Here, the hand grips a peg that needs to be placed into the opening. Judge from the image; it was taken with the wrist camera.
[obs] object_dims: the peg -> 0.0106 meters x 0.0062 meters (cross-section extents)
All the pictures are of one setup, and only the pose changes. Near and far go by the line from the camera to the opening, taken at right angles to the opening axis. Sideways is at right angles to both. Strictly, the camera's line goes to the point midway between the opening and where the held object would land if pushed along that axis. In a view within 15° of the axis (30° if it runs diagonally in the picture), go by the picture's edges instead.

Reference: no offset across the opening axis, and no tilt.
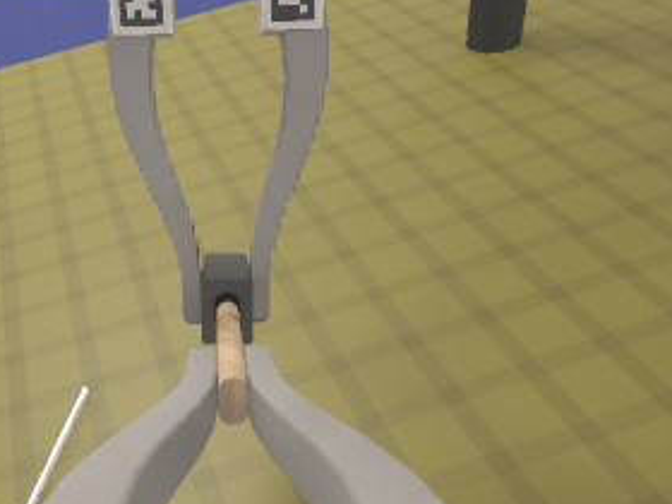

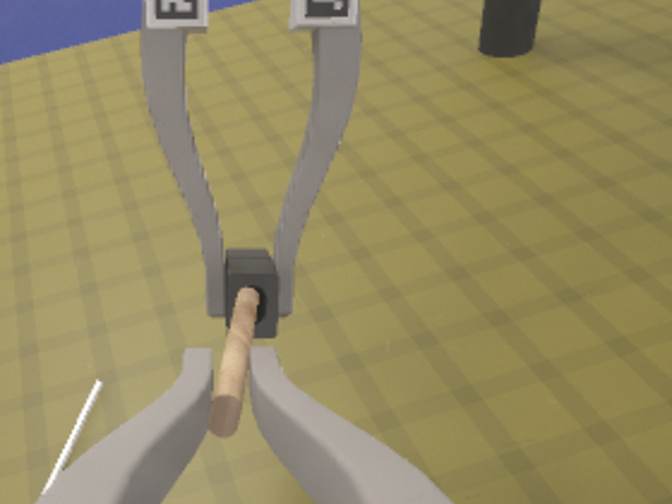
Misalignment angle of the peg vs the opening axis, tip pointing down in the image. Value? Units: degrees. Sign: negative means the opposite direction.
-7
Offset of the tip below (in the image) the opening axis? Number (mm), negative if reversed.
-3.1
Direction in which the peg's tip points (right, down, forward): [0.10, -0.45, 0.89]

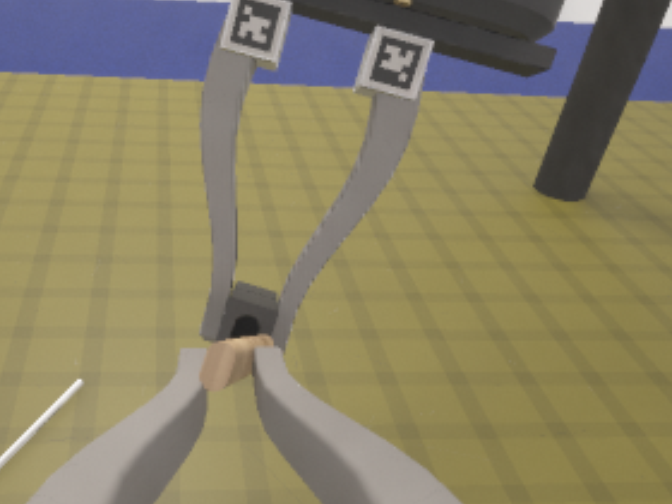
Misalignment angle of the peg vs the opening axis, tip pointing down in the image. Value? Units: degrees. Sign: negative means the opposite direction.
9
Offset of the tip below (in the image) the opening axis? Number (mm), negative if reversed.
3.8
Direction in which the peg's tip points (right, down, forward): [0.19, -0.07, 0.98]

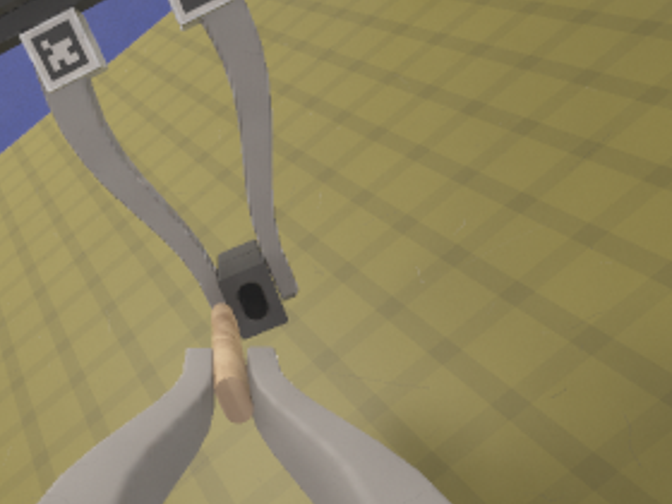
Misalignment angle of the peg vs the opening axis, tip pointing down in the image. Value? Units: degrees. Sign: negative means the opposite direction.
1
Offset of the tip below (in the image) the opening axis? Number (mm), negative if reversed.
3.6
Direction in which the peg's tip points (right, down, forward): [-0.03, -0.32, 0.95]

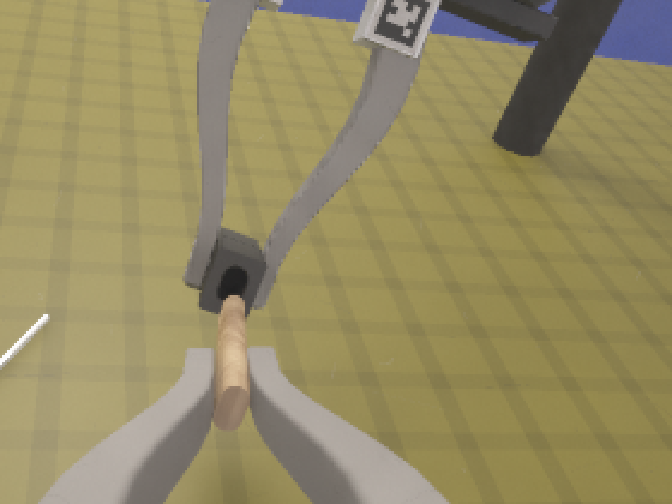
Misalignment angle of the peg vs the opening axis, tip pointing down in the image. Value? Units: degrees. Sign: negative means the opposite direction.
-3
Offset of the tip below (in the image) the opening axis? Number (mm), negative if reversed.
5.2
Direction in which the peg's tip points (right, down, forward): [0.01, -0.39, 0.92]

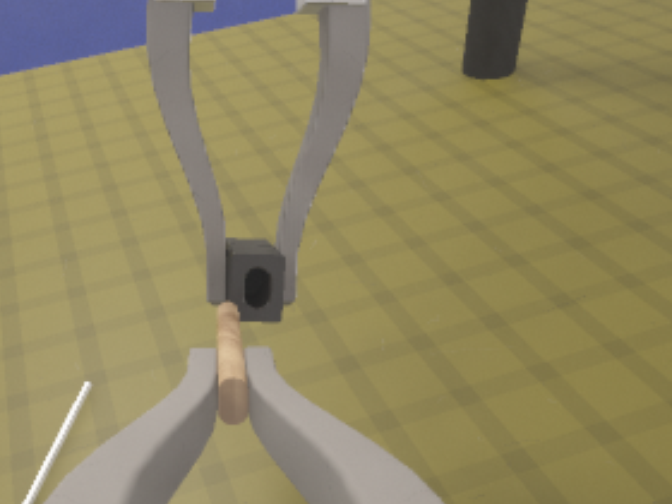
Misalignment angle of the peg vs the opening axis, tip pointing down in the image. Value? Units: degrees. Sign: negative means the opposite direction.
-3
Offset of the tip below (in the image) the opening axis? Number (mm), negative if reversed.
8.4
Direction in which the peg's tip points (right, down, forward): [-0.01, -0.33, 0.94]

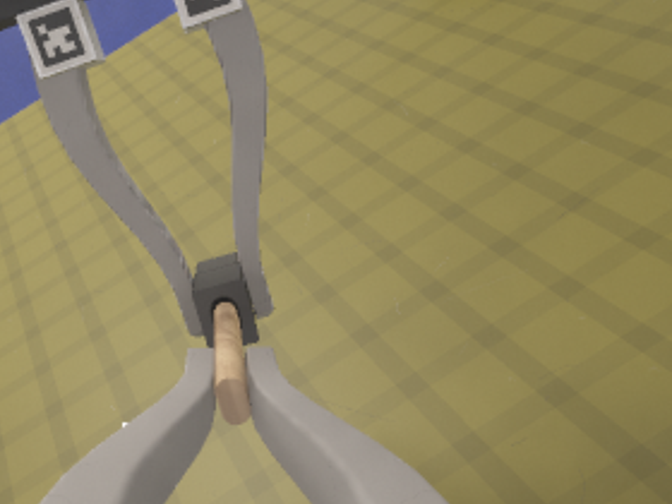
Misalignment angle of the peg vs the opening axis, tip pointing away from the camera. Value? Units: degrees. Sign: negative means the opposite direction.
0
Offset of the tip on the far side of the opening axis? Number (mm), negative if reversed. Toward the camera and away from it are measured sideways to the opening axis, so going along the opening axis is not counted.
-0.1
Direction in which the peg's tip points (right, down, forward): [-0.01, -0.33, 0.94]

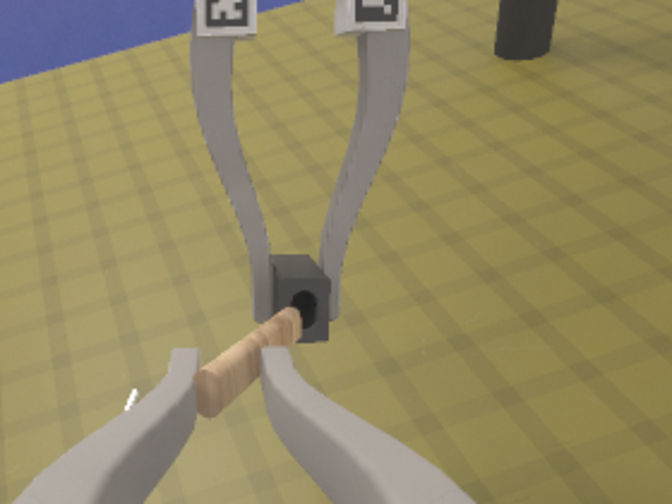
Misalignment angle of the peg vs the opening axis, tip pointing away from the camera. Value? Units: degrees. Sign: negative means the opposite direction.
11
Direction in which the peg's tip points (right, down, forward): [0.36, -0.28, 0.89]
